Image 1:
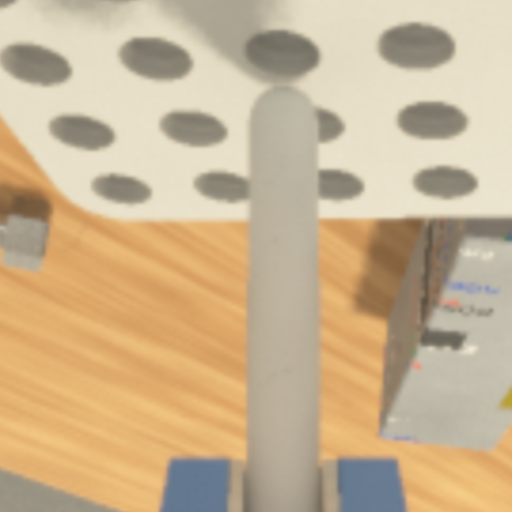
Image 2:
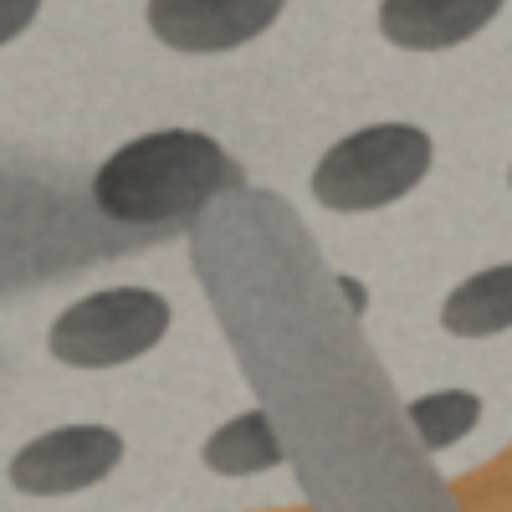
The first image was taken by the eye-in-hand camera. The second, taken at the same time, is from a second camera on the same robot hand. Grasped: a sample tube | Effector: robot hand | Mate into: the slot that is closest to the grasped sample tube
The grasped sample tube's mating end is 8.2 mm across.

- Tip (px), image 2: x=229, y=207
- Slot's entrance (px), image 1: x=282, y=53
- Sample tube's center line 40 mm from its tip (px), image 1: x=283, y=403
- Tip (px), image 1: x=283, y=91
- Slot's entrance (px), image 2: x=160, y=177

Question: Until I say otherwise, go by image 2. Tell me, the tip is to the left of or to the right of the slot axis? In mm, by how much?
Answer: Right, 3.5 mm

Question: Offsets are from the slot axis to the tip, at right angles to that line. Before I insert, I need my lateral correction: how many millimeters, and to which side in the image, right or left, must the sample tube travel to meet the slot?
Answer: 3.5 mm, left
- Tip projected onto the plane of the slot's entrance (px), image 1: x=285, y=74
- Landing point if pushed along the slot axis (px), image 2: x=218, y=181
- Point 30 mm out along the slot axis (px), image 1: x=254, y=284

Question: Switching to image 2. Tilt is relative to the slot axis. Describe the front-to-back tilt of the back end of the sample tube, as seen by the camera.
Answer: Leaning toward the camera
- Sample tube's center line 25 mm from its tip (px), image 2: x=370, y=479

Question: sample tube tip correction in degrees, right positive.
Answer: 4
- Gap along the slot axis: 2.4 mm

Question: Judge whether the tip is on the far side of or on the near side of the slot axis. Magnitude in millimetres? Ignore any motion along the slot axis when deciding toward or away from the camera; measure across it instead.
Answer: Far side, 2.6 mm

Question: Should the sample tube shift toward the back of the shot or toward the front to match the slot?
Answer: Toward the front
